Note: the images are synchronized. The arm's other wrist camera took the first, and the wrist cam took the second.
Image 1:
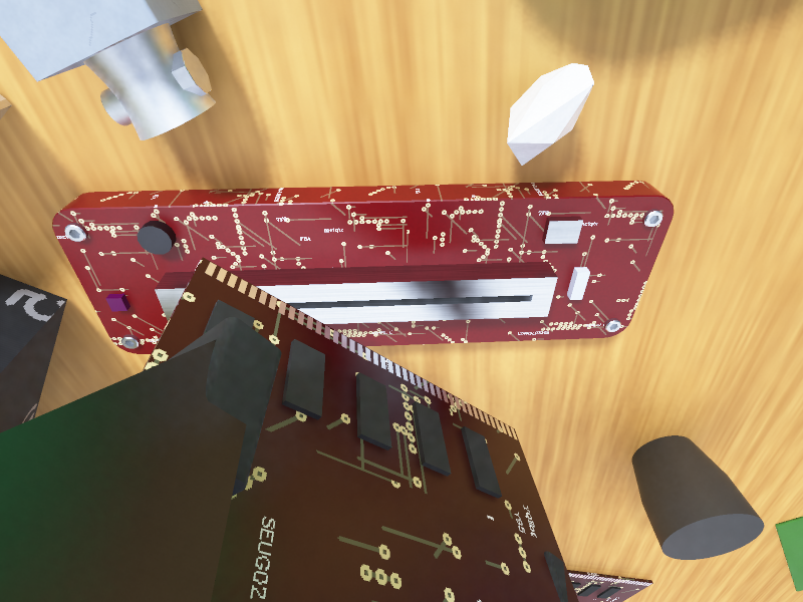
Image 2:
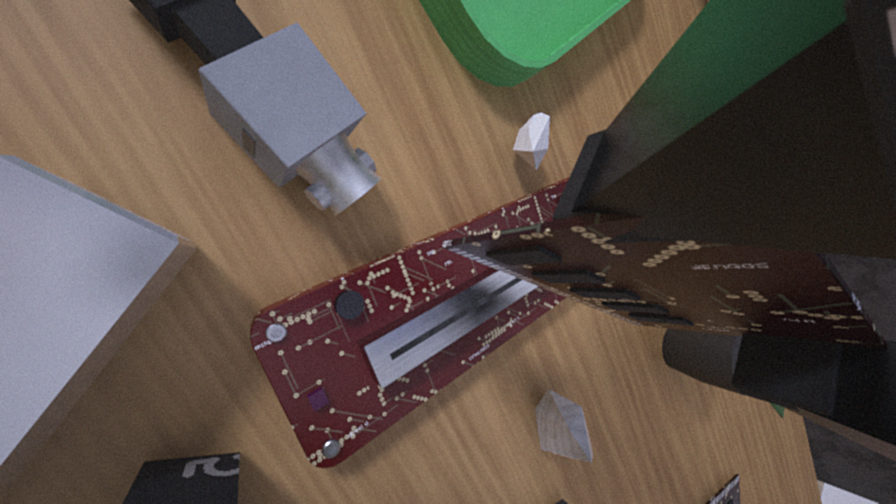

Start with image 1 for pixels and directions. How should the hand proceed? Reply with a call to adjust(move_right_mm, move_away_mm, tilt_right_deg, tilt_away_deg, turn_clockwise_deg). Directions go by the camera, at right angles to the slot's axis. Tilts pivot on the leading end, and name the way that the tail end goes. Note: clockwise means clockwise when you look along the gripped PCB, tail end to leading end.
adjust(-5.7, -2.4, -3, 2, -41)
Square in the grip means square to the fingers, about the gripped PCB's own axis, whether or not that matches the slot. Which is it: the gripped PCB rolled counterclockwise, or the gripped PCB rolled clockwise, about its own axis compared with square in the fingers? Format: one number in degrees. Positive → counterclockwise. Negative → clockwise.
12
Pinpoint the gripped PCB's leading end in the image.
(386, 360)
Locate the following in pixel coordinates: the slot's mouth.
(361, 303)
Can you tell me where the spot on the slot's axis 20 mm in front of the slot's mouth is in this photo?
(358, 362)
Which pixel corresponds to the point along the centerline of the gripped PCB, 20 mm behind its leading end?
(393, 438)
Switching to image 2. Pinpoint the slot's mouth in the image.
(503, 288)
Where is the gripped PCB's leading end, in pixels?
(559, 292)
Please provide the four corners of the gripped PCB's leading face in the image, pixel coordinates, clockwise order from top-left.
(450, 243), (630, 318), (630, 323), (448, 250)
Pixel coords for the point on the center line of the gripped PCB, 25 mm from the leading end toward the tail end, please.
(650, 295)
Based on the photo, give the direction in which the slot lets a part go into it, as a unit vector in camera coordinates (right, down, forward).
[-0.53, 0.03, 0.85]
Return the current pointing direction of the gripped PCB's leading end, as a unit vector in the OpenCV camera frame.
[-0.56, 0.08, 0.83]
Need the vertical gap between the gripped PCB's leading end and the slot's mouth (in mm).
17
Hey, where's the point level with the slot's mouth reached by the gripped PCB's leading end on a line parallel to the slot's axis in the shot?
(517, 288)
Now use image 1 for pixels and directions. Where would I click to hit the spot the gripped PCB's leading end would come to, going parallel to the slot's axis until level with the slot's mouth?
(384, 311)
